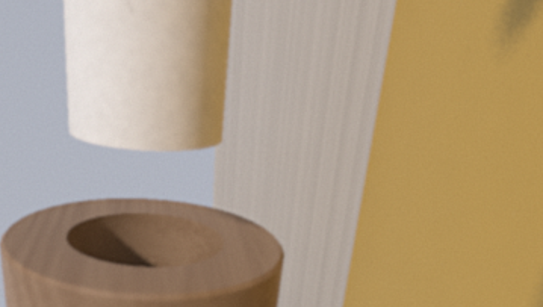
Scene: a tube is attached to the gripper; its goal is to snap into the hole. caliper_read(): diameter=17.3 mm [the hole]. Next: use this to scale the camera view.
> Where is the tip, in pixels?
(146, 134)
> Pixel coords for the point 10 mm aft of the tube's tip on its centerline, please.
(148, 20)
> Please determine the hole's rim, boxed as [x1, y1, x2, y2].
[66, 213, 224, 267]
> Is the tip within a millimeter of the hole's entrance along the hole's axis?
No
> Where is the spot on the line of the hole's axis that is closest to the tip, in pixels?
(148, 131)
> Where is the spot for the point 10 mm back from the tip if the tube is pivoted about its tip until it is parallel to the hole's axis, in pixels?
(148, 20)
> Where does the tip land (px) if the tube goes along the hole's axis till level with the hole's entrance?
(145, 242)
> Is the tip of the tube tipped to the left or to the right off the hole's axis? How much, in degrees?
0°
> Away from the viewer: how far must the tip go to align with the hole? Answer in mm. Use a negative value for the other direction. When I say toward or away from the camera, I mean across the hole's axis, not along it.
+1.7
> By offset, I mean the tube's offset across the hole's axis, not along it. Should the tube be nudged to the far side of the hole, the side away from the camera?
Yes
